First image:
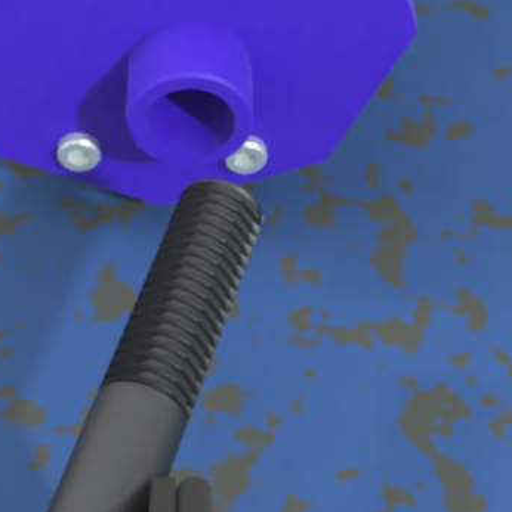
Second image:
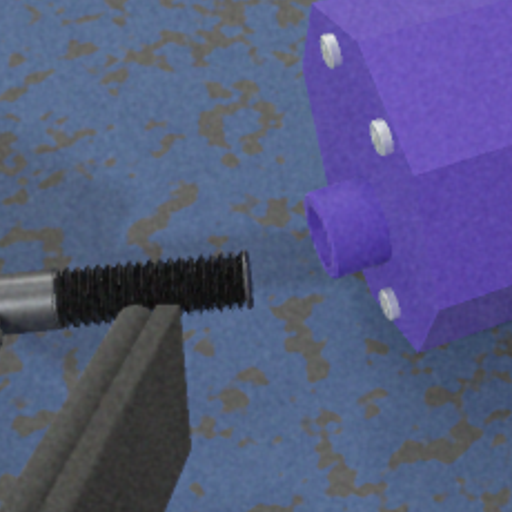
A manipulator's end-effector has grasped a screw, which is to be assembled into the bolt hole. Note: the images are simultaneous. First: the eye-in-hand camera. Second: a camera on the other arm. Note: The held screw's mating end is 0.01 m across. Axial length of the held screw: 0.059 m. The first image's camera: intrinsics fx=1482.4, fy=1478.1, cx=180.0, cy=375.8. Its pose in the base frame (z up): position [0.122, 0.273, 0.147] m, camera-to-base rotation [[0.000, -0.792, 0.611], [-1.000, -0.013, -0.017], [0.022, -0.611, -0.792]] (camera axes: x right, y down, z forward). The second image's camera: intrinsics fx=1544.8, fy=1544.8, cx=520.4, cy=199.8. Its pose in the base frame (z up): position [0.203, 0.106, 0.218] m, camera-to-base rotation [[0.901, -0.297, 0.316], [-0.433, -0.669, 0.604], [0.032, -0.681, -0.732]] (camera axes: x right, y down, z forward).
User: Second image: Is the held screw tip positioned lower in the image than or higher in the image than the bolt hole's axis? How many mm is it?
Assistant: 3 mm lower

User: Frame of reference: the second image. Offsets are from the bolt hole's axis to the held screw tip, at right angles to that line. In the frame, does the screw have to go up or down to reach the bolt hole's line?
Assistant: It has to go up in the frame.

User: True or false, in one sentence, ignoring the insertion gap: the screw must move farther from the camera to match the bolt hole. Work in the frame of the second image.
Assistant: True, it must move farther from the camera.

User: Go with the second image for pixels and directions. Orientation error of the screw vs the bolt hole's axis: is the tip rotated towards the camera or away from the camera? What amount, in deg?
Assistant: 12 deg towards

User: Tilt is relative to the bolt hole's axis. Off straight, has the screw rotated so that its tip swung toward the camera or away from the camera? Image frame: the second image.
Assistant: Toward the camera

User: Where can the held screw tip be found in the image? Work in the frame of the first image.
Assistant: [222, 208]

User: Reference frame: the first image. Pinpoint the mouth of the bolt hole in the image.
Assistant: [190, 123]

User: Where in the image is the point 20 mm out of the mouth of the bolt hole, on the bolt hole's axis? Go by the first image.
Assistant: [190, 249]

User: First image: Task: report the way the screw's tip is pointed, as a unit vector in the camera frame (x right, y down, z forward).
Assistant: [0.29, -0.76, 0.58]

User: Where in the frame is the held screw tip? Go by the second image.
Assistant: [250, 279]

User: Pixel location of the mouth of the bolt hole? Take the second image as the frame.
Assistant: [319, 236]

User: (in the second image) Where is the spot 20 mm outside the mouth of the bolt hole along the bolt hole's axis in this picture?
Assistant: [201, 274]

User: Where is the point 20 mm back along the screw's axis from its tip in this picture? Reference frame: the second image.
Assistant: [122, 292]

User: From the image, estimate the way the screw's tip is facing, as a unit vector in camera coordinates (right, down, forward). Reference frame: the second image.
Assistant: [0.99, -0.10, 0.12]

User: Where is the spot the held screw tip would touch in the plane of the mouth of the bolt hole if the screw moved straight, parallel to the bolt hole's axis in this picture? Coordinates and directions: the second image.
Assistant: [327, 254]

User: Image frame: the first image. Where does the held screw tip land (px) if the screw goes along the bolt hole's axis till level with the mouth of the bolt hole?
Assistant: [220, 127]
